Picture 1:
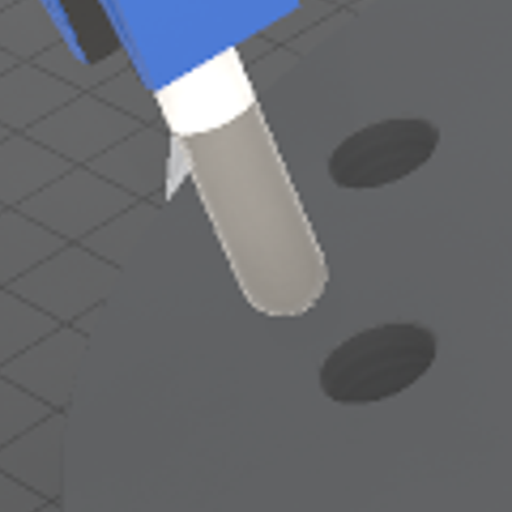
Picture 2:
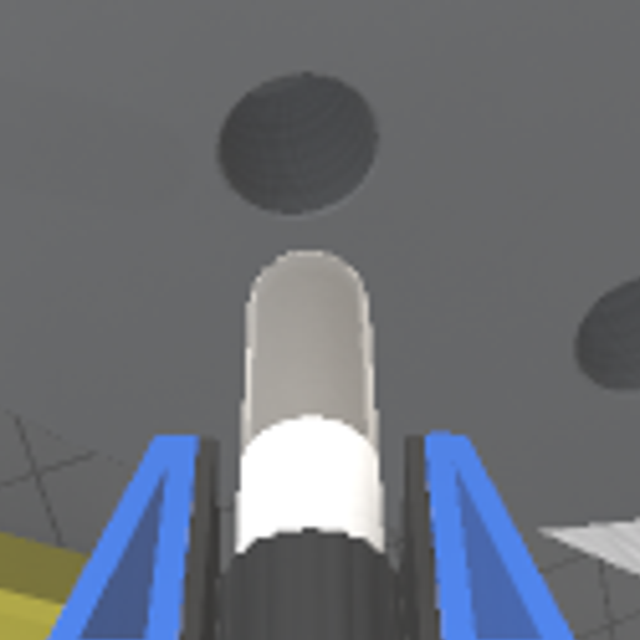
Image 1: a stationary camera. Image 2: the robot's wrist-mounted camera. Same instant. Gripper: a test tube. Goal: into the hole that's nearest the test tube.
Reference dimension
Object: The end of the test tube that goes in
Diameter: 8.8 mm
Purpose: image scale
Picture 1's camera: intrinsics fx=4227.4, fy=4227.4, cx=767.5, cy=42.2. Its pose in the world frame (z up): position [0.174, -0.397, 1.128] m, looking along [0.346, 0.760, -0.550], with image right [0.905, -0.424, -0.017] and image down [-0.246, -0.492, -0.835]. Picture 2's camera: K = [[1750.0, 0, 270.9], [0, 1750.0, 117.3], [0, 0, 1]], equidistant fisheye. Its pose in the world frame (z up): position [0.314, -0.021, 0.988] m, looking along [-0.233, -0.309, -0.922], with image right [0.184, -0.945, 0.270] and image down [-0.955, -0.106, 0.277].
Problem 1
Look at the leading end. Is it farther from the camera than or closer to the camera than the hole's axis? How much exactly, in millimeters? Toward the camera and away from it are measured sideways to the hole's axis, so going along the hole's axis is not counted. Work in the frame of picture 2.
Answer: farther, 5.0 mm
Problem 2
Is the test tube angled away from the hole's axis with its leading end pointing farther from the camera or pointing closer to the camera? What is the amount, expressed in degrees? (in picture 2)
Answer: farther, 4°
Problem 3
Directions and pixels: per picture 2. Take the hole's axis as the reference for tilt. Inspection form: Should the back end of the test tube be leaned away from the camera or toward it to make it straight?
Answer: The back end should be leaned 4° away from the camera.
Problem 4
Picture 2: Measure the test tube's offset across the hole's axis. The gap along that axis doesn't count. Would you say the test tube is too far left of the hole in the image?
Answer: Yes
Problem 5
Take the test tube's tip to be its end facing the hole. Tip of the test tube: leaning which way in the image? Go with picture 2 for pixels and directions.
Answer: Right
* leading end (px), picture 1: (297, 308)
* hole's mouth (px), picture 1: (376, 360)
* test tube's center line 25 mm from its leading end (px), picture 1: (206, 98)
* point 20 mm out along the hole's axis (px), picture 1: (314, 210)
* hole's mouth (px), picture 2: (299, 148)
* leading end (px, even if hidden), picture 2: (308, 279)
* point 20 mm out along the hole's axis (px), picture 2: (343, 290)
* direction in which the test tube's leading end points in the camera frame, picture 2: [0.01, -0.44, 0.90]
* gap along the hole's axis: 10.5 mm
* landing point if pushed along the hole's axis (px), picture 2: (288, 207)
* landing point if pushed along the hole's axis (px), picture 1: (330, 386)
